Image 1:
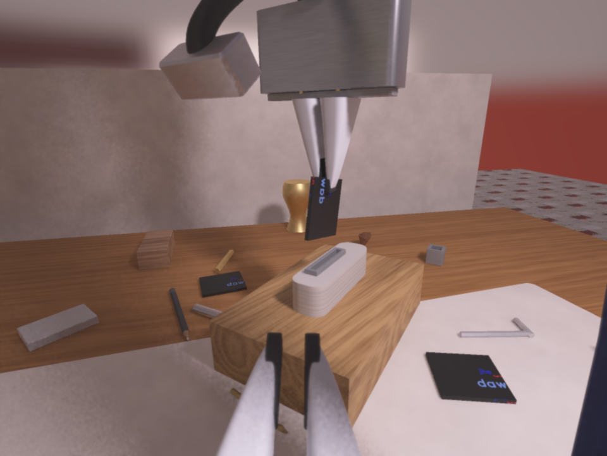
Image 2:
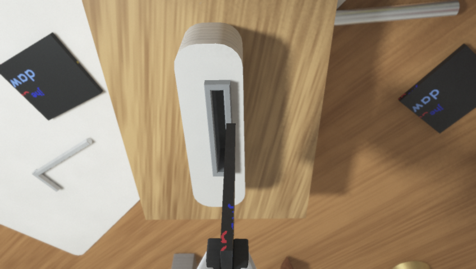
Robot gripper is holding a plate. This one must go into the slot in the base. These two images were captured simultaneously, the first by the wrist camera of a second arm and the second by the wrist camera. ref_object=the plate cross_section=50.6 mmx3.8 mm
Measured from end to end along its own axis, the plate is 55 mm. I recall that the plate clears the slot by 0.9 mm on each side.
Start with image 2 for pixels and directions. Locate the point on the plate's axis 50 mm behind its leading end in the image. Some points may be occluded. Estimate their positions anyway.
[227, 267]
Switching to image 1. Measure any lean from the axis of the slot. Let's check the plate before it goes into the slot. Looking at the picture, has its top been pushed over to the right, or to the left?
Right
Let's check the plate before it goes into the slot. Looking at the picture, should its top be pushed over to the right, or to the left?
Left
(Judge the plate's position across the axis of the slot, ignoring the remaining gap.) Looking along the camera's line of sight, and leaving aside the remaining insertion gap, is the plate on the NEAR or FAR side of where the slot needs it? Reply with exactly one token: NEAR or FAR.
FAR
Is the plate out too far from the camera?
Yes
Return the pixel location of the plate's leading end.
[321, 237]
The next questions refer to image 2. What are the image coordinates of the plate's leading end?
[231, 160]
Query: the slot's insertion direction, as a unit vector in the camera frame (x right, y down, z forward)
[0.01, -0.60, 0.80]
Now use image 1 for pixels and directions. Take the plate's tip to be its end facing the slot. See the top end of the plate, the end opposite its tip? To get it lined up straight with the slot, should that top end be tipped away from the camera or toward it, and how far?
Toward the camera, 10 degrees.
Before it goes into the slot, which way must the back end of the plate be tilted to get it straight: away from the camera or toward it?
The back end must be tilted 10° toward the camera.
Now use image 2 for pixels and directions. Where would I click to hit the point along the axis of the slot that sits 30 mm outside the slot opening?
[217, 176]
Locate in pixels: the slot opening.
[220, 135]
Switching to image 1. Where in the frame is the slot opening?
[326, 258]
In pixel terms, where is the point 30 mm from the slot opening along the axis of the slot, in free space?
[326, 227]
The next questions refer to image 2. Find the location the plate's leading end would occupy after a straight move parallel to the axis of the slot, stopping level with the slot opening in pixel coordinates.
[232, 135]
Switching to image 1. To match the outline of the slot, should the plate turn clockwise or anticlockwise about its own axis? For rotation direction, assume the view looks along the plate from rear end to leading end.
Anticlockwise
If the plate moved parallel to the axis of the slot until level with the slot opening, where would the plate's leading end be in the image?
[321, 256]
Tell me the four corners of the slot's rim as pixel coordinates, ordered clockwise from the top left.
[309, 267], [336, 248], [341, 249], [315, 269]
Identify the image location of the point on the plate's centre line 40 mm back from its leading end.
[325, 194]
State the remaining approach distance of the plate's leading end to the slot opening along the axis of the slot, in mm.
19.3 mm
